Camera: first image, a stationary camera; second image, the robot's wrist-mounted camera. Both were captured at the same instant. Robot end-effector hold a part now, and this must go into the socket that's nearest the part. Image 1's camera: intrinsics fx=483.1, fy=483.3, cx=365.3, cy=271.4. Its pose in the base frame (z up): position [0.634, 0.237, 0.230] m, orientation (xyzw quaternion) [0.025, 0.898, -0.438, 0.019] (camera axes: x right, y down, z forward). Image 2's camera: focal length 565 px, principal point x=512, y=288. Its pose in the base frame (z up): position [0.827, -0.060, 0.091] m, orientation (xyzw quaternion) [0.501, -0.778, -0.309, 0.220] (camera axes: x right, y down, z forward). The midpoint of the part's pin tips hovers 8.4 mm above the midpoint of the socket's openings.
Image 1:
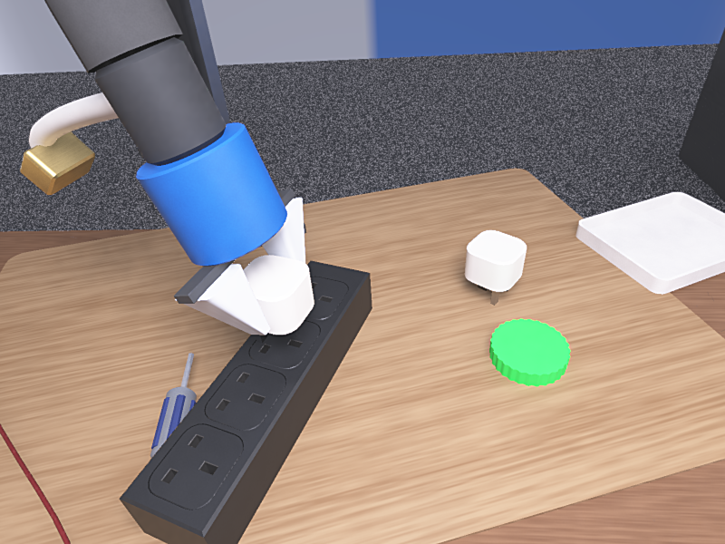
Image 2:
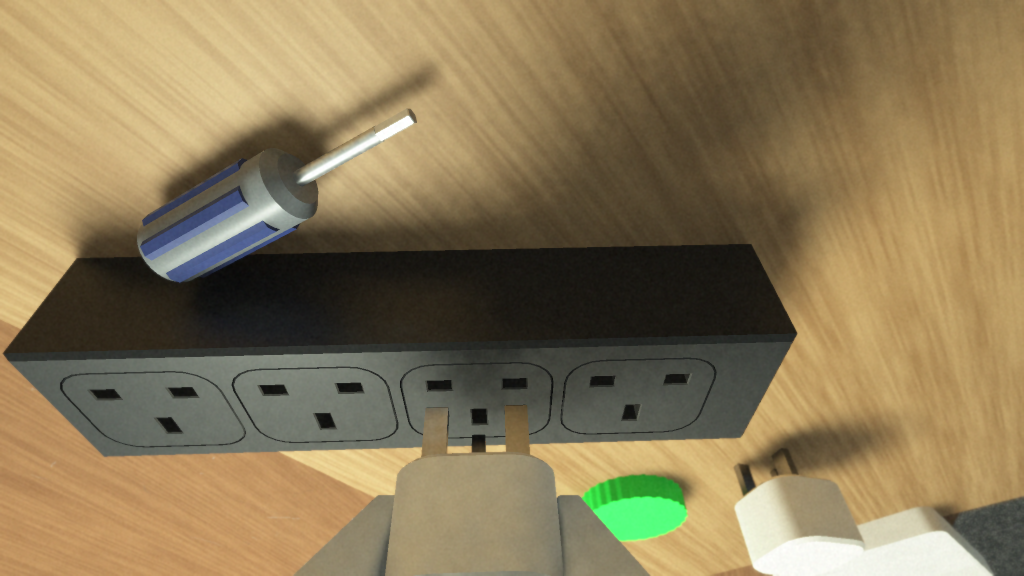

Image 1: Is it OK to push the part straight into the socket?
Yes. It's lined up and straight, so push it straight in.
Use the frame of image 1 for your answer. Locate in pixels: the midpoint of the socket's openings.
x=285, y=340
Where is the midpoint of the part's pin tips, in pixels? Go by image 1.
x=283, y=332
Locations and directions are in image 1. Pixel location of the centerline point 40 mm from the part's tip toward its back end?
x=272, y=286
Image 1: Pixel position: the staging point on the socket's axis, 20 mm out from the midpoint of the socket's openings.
x=280, y=319
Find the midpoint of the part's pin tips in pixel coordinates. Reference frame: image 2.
x=478, y=427
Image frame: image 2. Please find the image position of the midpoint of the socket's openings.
x=478, y=403
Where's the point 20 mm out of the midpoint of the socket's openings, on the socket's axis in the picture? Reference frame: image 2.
x=477, y=464
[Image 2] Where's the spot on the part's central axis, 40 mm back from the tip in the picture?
x=476, y=571
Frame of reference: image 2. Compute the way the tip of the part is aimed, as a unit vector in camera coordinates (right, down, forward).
[-0.03, -0.70, 0.71]
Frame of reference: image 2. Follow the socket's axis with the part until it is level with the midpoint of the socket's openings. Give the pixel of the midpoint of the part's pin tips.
x=478, y=403
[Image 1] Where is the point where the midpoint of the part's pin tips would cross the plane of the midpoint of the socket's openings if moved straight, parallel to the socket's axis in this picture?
x=285, y=340
